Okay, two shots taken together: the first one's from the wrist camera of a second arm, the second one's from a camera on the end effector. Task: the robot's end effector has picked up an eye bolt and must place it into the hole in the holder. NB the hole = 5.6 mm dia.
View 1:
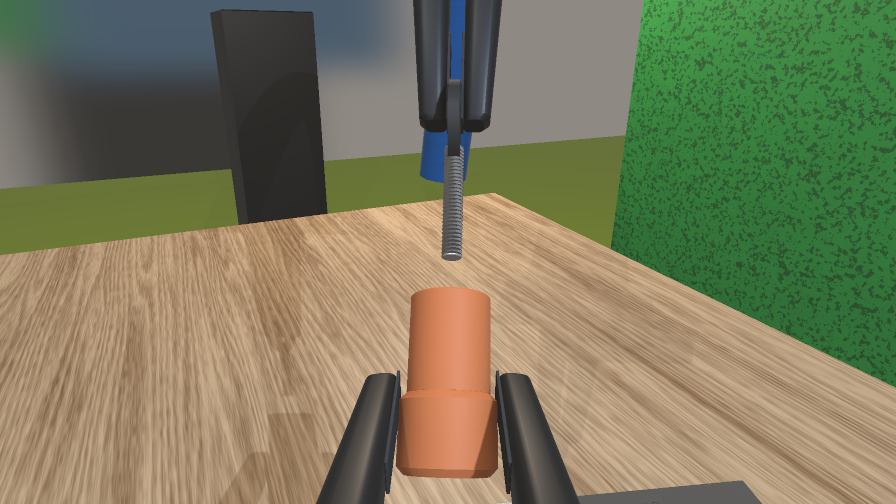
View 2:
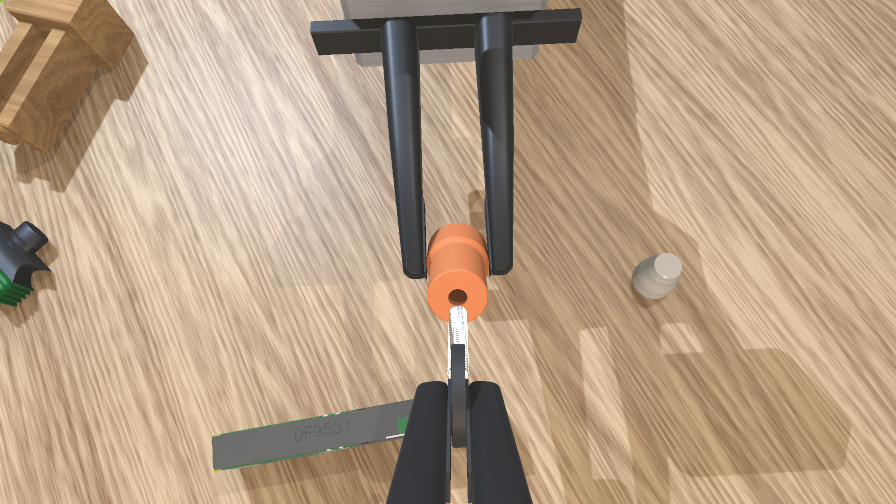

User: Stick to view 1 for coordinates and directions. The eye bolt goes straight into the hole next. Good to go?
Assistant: Yes. It's lined up and straight, so push it straight in.
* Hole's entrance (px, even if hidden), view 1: (450, 297)
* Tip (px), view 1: (451, 257)
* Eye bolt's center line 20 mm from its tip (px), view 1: (453, 180)
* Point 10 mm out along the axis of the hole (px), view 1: (451, 255)
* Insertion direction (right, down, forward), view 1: [-0.02, 0.94, -0.34]
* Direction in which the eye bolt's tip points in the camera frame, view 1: [-0.02, 0.94, -0.34]
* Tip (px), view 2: (457, 313)
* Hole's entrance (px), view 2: (457, 297)
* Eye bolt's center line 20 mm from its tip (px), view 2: (458, 353)
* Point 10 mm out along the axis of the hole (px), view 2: (457, 314)
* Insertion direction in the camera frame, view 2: [0.01, -0.38, 0.92]
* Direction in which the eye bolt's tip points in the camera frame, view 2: [0.01, -0.38, 0.92]
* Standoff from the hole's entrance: 9.5 mm
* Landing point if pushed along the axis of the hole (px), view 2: (457, 297)
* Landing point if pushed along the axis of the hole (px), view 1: (450, 297)
